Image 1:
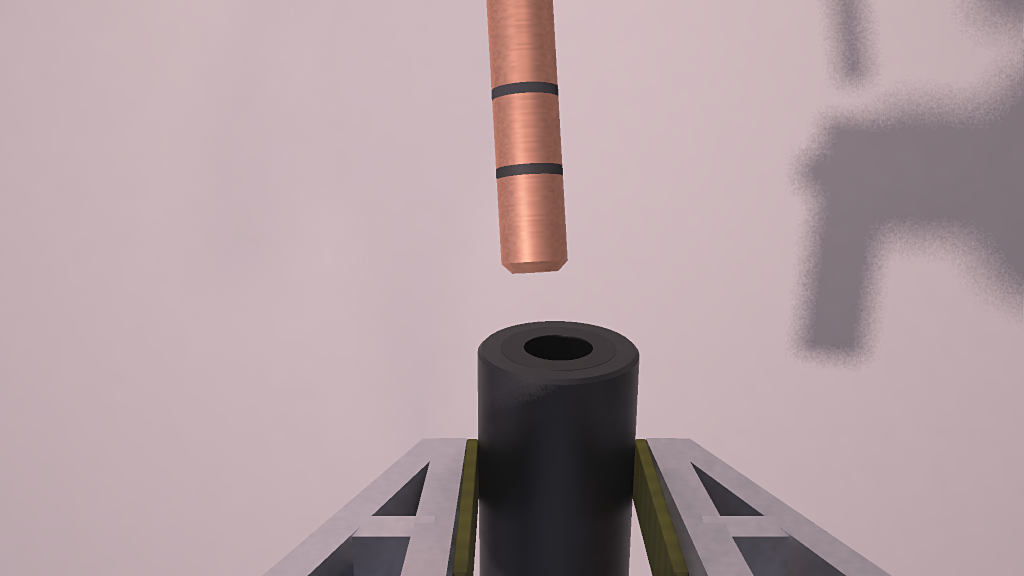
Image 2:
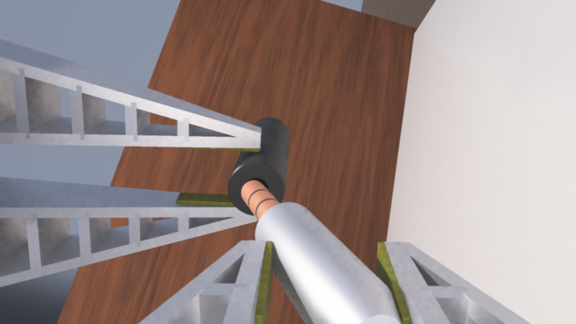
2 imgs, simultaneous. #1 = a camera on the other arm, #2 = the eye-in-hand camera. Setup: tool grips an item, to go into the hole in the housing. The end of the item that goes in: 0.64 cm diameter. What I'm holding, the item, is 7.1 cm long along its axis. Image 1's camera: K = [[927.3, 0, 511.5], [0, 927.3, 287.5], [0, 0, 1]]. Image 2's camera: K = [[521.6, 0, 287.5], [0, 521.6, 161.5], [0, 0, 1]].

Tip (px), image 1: [535, 272]
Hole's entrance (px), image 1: [558, 347]
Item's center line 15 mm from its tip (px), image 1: [526, 115]
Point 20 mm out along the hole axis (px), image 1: [562, 145]
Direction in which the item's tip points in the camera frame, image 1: [0.06, 1.00, 0.00]
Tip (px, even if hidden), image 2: [252, 191]
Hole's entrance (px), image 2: [256, 189]
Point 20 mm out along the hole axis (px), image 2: [249, 217]
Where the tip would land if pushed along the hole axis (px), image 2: [255, 181]
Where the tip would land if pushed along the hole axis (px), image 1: [534, 349]
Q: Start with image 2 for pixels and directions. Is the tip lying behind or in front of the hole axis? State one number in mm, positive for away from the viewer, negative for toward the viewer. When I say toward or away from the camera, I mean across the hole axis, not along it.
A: -2.2
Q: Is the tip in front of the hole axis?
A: Yes
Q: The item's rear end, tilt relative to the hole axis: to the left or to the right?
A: Right
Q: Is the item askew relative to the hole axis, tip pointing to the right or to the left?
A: Left
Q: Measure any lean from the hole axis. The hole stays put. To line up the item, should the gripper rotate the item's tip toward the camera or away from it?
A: Rotate the tip 7° toward the camera.
